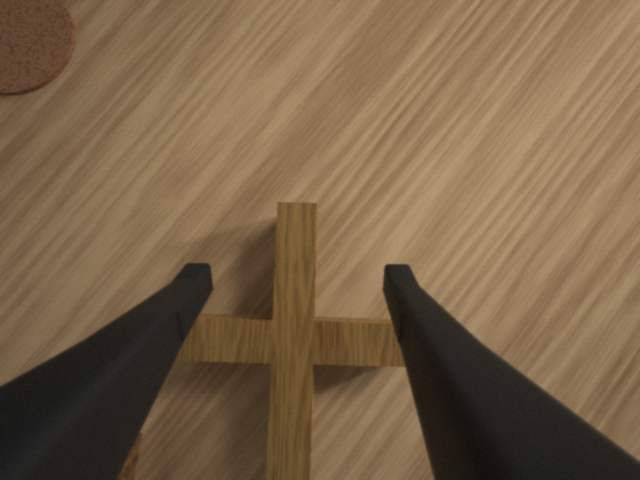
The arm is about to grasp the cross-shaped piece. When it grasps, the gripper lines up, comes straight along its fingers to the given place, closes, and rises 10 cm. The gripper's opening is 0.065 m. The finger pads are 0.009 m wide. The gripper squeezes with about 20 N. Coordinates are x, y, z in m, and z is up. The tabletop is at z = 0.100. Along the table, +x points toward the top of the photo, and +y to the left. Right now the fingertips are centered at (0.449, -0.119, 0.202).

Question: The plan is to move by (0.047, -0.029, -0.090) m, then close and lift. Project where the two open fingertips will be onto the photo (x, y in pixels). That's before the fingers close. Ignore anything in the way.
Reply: (302, 209) and (403, 209)

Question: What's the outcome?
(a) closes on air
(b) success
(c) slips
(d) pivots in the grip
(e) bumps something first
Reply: e

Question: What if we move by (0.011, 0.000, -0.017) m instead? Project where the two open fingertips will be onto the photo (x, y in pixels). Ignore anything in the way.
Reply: (225, 252) and (376, 253)

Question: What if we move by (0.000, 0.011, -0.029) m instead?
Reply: (207, 279) and (349, 280)
